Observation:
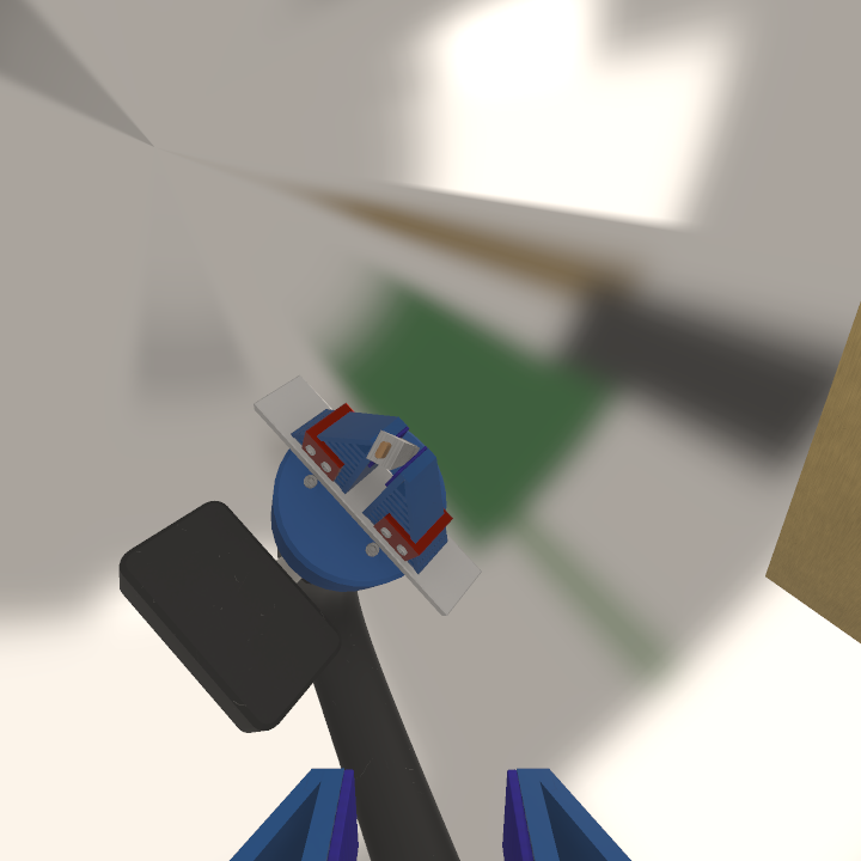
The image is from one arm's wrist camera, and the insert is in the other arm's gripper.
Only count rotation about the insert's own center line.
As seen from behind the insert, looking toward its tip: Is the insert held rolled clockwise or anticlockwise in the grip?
Clockwise

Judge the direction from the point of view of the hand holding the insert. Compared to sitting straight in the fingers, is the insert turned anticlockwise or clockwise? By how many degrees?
Clockwise, 19°

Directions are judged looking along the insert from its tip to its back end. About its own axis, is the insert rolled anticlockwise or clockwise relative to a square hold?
Anticlockwise
